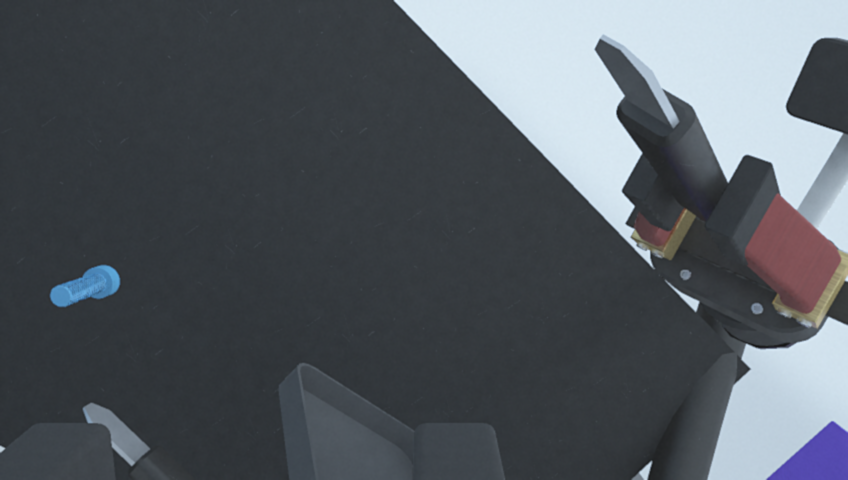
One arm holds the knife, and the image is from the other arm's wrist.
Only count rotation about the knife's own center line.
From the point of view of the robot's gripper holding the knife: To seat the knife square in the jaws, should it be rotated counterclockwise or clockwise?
Clockwise
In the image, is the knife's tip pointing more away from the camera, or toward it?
Toward
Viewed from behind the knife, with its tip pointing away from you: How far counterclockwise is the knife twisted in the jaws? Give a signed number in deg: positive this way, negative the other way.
+12
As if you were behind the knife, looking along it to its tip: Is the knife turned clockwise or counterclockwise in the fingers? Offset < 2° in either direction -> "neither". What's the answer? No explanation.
Counterclockwise
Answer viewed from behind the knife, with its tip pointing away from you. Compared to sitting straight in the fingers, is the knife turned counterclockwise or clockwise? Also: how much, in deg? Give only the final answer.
12° counterclockwise
